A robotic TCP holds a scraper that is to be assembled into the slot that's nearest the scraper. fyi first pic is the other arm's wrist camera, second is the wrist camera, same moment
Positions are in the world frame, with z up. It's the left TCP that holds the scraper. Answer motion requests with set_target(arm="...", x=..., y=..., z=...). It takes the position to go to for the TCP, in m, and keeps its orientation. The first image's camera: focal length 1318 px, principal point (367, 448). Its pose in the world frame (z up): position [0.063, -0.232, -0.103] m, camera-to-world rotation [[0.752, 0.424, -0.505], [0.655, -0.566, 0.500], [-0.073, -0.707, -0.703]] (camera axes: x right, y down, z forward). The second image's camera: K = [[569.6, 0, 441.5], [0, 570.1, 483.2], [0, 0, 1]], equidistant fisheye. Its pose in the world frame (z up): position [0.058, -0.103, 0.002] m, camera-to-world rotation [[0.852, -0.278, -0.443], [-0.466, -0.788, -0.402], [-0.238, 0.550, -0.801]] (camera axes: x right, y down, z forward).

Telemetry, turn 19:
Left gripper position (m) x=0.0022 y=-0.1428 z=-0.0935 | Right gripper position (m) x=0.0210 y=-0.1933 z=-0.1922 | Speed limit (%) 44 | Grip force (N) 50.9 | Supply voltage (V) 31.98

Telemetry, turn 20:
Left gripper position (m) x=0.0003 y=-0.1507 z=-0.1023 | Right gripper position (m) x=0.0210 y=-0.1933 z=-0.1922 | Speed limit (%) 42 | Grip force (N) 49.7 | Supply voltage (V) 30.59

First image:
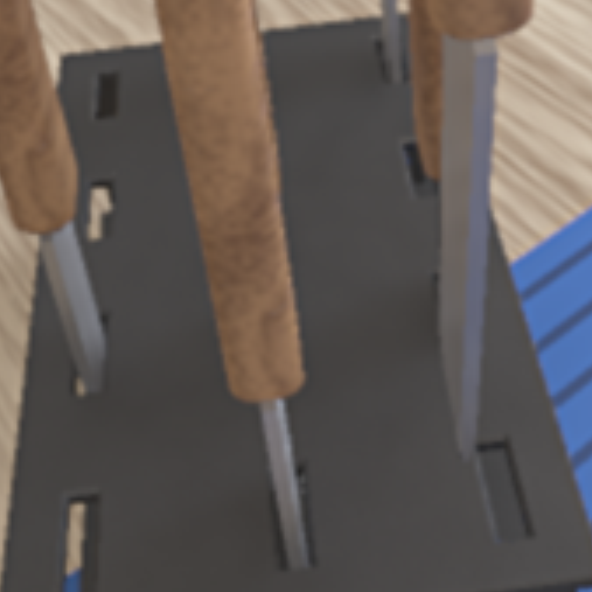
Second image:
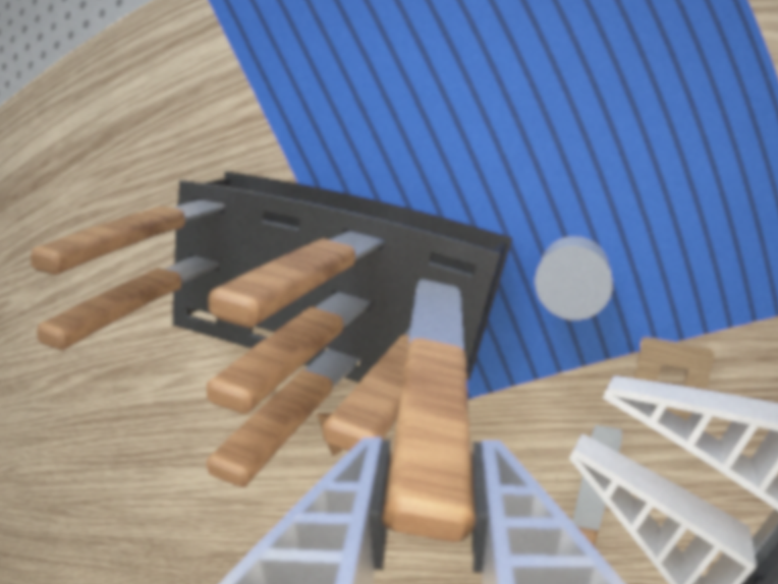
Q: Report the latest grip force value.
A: 49.7 N

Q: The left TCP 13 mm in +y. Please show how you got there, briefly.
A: Now at x=0.0003 y=-0.1507 z=-0.1023
Move by x=0.0000 y=0.0130 z=0.0000
x: 0.0003 + 0.0000 = 0.0003
y: -0.1507 + 0.0130 = -0.1377
z: -0.1023 + 0.0000 = -0.1023
=> set_target(arm="left", x=0.0003, y=-0.1377, z=-0.1023)
